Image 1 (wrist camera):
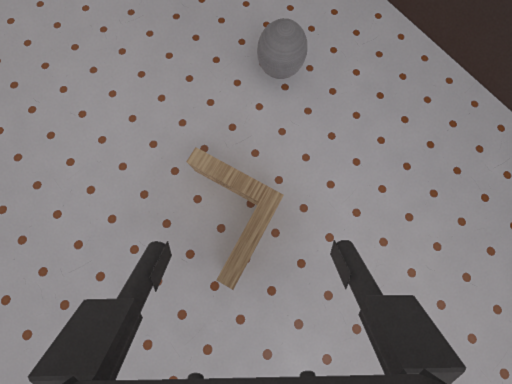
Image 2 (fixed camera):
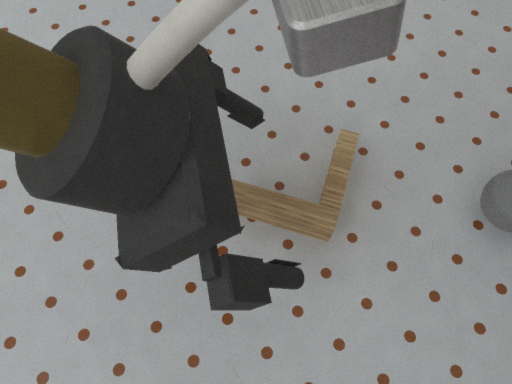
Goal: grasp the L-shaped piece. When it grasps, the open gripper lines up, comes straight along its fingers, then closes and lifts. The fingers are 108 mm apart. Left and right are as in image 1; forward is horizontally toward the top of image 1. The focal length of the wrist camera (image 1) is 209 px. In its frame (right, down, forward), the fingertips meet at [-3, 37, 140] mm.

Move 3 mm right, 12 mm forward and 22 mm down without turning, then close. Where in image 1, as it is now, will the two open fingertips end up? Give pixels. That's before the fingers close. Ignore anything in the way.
[185, 229] and [323, 229]

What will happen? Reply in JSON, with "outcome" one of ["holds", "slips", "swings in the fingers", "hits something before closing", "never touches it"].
{"outcome": "slips"}

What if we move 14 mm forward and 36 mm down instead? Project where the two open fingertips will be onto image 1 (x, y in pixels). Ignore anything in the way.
[187, 226] and [314, 226]

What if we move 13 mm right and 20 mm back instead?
[187, 280] and [352, 278]

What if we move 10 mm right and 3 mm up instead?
[183, 248] and [347, 247]

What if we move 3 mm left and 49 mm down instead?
[188, 243] and [307, 242]

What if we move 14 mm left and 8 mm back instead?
[147, 261] and [311, 260]

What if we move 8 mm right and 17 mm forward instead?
[184, 223] and [342, 222]

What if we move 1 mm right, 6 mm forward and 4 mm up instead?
[170, 239] and [335, 238]

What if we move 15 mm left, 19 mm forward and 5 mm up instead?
[146, 219] and [309, 218]
